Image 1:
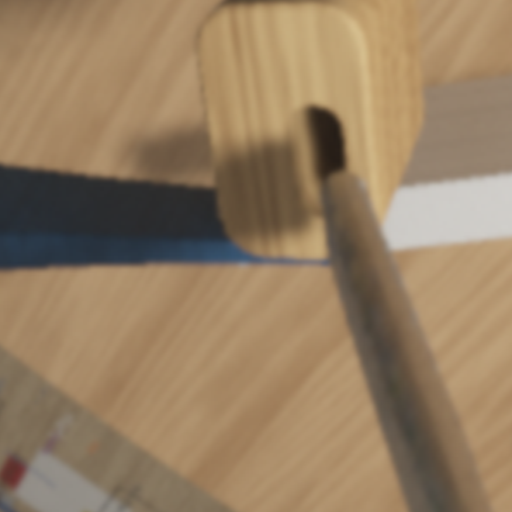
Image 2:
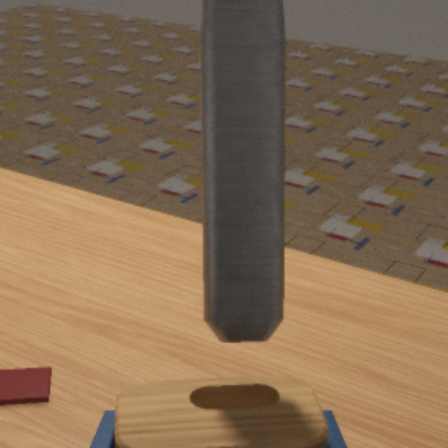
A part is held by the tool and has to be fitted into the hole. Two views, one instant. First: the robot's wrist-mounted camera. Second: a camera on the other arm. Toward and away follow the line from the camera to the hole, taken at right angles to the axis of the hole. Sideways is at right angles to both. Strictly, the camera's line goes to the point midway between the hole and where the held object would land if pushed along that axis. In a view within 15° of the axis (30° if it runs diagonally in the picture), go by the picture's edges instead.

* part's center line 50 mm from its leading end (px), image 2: [242, 52]

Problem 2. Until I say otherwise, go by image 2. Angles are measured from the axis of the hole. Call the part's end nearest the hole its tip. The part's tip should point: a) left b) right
a

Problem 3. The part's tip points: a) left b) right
b
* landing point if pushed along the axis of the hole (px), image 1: [356, 177]
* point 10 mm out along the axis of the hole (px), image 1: [300, 198]

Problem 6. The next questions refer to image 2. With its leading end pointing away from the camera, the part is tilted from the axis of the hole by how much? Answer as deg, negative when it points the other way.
-22

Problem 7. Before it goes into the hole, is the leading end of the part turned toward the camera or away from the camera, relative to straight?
toward
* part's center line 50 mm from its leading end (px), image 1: [433, 466]
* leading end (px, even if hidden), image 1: [341, 209]
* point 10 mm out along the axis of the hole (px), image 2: [236, 349]

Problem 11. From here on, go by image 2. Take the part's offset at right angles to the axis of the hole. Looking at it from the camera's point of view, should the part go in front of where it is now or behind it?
front
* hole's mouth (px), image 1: [319, 162]
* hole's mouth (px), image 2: [234, 396]
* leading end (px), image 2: [244, 341]
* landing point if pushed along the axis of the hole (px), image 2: [242, 381]

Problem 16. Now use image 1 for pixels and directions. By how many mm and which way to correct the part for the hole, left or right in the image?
5.3 mm left

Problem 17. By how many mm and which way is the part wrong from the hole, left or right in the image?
5.3 mm right
